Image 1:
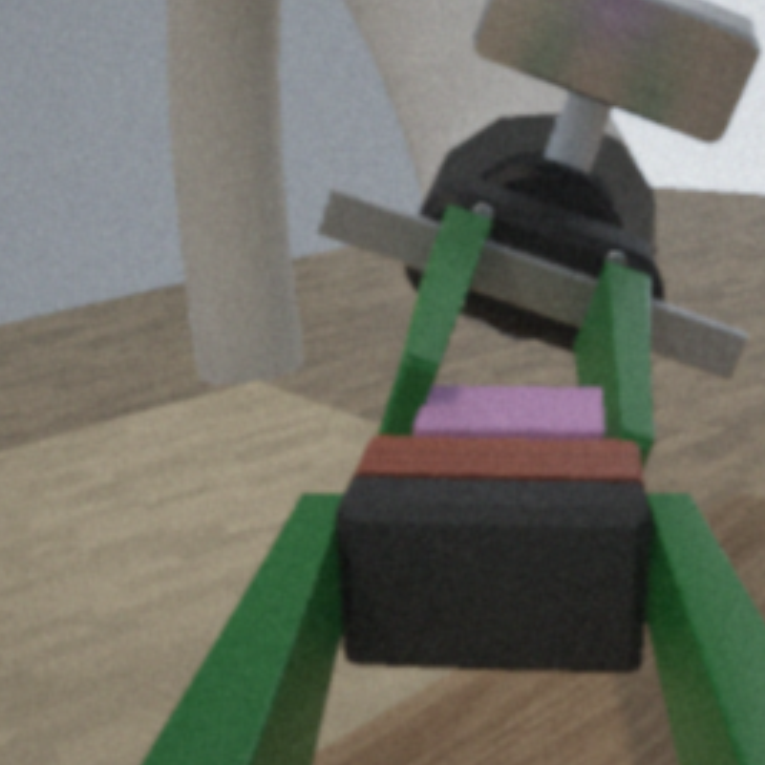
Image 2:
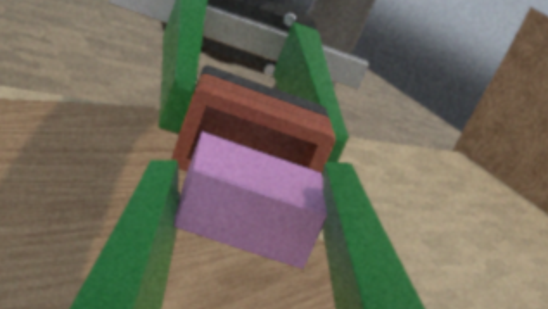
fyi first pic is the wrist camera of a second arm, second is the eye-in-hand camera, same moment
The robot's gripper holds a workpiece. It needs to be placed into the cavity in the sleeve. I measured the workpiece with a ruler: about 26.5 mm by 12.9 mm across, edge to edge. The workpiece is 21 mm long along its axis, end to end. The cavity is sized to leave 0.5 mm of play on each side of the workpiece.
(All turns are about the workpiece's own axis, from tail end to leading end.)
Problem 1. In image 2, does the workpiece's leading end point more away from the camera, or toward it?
away
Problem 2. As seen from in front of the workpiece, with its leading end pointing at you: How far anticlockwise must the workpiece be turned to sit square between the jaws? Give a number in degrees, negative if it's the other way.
-19
